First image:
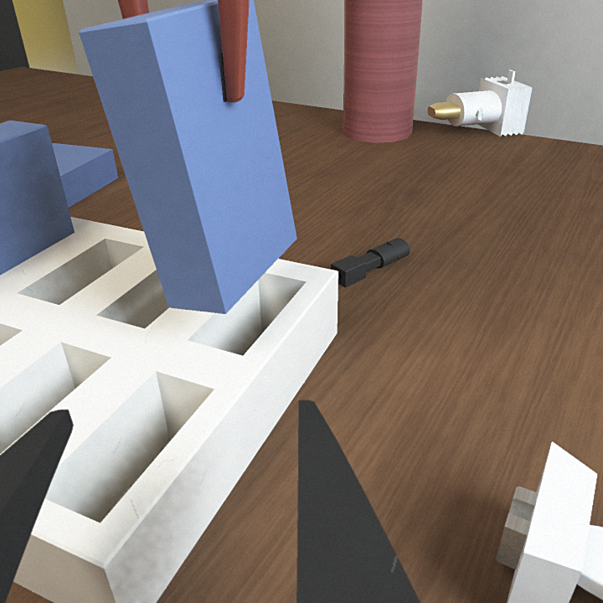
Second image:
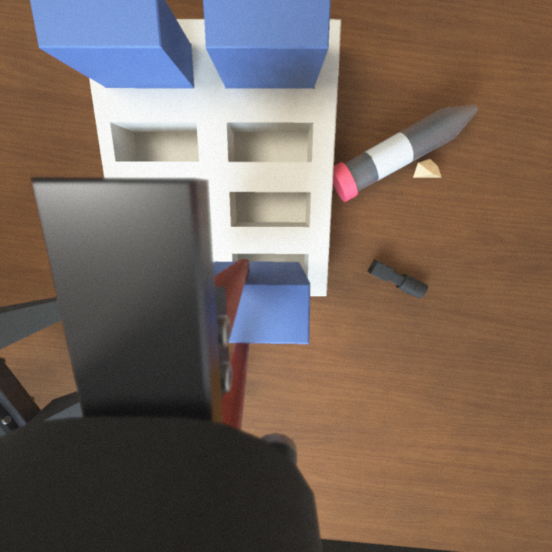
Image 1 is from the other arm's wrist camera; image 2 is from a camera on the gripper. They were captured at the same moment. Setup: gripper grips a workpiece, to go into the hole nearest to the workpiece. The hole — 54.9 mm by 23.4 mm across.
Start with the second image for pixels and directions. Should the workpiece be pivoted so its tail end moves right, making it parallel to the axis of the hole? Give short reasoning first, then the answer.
Tip at x=257, y=278
50 mm back along its center line: x=247, y=293
If it were straight, that would be at x=250, y=308
The difference has a component of 4.9 px left
At about 2.05 px/mm, that's 4.9 / 2.05 = 2.4 mm
Its tail end leans asin(2.4 / 50) = 3° that way, so its tip points right
Final answer: yes

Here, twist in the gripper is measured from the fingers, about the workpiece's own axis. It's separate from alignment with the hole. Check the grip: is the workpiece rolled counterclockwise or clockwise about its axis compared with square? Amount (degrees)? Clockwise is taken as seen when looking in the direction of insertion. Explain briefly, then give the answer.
Across its tip, its midline runs from x=216, y=278 to x=297, y=279
Square in the fingers, that would run from x=216, y=278 to x=297, y=279
So it's rolled about 0°
Final answer: 0 degrees

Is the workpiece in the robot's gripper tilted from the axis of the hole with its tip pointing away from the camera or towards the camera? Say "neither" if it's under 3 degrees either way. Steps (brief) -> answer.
Tip at x=257, y=278
50 mm back along its center line: x=247, y=293
If it were straight, that would be at x=250, y=308
The difference has a component of 13.2 px towards the camera
At about 1.91 px/mm, that's 13.2 / 1.91 = 6.9 mm
Its tail end leans asin(6.9 / 50) = 8° that way, so its tip points away from the camera
Final answer: away

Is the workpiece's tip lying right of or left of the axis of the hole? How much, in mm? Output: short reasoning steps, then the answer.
Tip at x=257, y=278, hole at x=270, y=269
Gap along the axis ≈ 21.1 mm
Pushed straight in, it lands at x=258, y=270
Its miss has a component of 11.1 px left
Scale that way ≈ 1.39 px/mm
Offset = 11.1 / 1.39 = 8.0 mm
Final answer: 8.0 mm left

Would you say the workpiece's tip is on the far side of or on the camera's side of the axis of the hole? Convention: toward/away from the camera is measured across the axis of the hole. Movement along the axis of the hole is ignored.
far side

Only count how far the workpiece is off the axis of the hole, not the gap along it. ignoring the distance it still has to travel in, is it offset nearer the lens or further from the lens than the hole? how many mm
further from the lens, 1.9 mm
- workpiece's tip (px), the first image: x=238, y=272
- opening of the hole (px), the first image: x=251, y=308
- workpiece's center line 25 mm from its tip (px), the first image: x=222, y=207
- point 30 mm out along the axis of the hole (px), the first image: x=245, y=240
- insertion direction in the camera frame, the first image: [0.02, 0.84, 0.54]
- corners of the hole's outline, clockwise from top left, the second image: x=231, y=253, x=308, y=253, x=307, y=285, x=232, y=284
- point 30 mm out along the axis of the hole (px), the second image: x=269, y=281
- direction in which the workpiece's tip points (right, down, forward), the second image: [0.03, -0.14, 0.99]
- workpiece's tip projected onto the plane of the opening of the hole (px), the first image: x=242, y=320

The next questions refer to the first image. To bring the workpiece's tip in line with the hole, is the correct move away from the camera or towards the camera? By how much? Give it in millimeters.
7.4 mm away

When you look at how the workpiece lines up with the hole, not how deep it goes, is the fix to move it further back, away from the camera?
Yes
